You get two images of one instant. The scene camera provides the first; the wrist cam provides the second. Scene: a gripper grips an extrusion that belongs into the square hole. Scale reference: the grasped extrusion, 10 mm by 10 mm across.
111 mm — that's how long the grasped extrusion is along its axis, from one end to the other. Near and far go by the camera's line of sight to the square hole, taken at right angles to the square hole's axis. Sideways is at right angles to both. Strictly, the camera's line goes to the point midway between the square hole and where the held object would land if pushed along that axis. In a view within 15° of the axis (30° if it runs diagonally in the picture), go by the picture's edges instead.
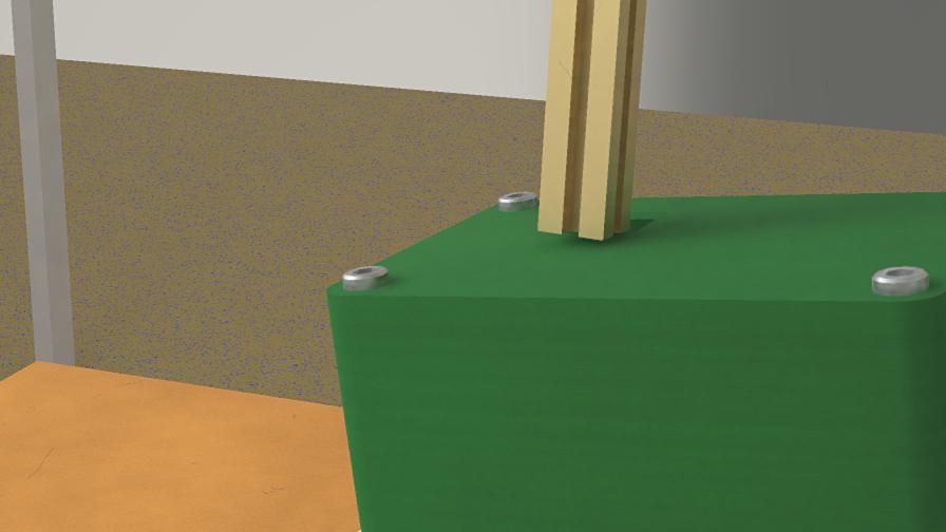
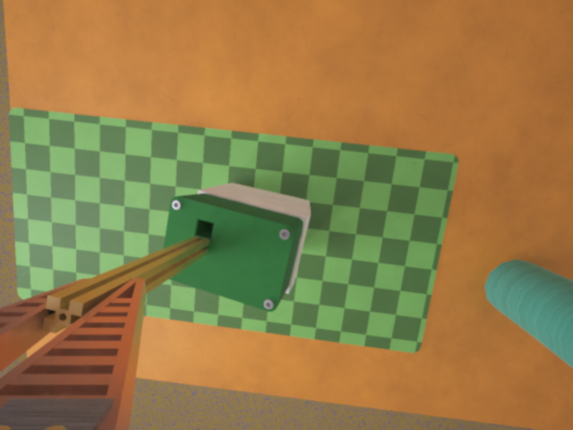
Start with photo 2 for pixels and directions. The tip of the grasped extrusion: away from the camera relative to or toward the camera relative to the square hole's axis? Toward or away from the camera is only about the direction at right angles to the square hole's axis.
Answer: away
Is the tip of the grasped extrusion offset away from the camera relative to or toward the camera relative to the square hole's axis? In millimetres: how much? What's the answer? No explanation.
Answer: away, 6 mm
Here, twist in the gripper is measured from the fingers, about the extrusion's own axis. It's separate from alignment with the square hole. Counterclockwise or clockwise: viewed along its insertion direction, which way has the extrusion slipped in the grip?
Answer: It has slipped clockwise in the grip.
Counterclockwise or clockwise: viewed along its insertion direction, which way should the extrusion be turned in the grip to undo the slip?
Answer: It should be turned counterclockwise in the grip.
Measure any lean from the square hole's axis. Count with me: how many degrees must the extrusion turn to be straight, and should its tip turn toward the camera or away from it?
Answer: 10.1 degrees, toward the camera.
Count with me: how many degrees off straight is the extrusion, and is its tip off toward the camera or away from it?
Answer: 10.1 degrees, away from the camera.
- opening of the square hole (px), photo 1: (612, 222)
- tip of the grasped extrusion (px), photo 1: (584, 230)
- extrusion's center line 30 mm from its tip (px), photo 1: (598, 18)
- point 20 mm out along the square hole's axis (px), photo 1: (598, 88)
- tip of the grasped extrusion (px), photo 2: (200, 245)
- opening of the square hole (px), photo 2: (204, 229)
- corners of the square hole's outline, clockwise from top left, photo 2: (198, 219), (213, 223), (210, 239), (195, 235)
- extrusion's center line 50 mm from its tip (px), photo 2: (165, 263)
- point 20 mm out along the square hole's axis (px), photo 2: (187, 235)
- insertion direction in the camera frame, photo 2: [0.21, -0.13, 0.97]
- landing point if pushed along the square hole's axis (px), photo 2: (201, 244)
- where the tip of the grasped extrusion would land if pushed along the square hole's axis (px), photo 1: (585, 239)
